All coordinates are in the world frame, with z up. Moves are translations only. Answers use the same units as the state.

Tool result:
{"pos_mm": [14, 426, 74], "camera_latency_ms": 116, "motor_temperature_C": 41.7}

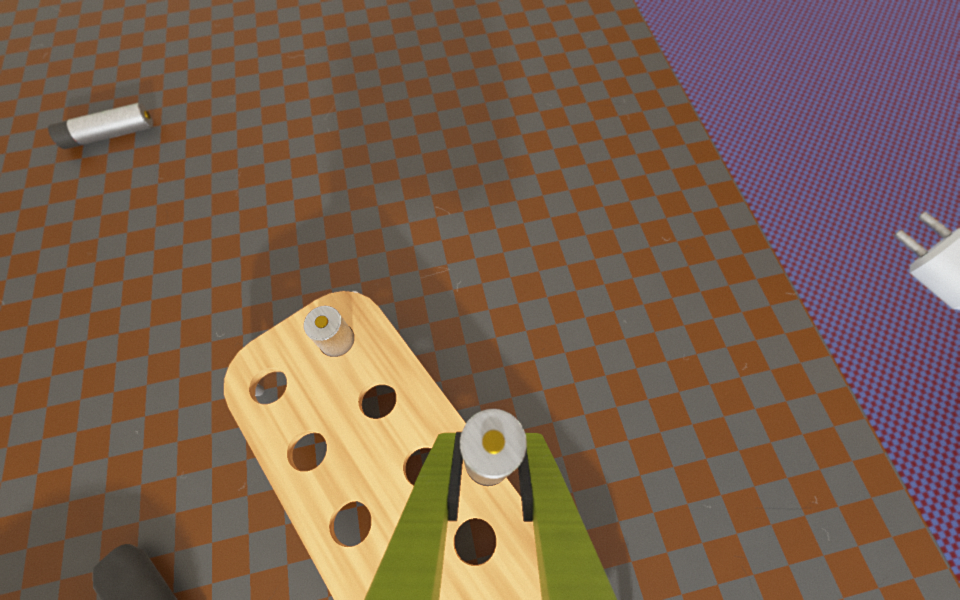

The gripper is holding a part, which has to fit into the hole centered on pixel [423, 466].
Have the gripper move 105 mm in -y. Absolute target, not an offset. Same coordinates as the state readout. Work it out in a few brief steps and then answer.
Now at [14, 426, 74]
Move by [0, -105, 0]
x: 14 + 0 = 14
y: 426 - 105 = 321
z: 74 + 0 = 74
So: [14, 321, 74]
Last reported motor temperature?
41.7 C
